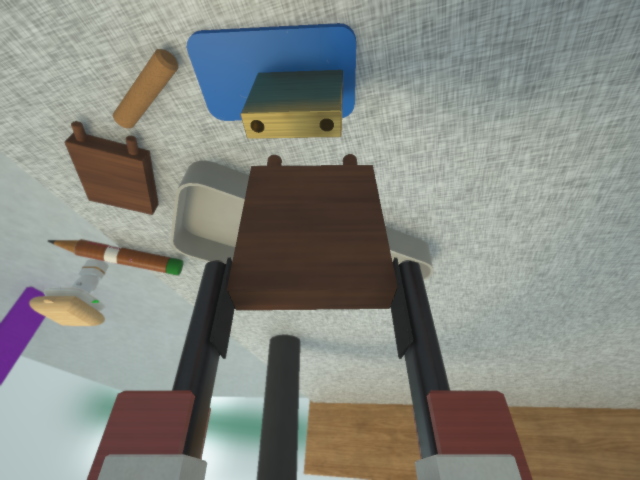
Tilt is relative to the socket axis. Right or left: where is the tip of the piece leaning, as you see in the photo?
left
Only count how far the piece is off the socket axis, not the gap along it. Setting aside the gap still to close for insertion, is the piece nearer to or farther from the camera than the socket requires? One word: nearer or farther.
farther
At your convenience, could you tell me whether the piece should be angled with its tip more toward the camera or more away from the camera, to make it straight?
Toward
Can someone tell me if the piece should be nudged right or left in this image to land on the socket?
It should be nudged left.
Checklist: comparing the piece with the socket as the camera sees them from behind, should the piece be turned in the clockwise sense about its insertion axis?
No
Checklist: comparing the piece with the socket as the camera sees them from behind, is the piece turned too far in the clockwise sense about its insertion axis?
Yes
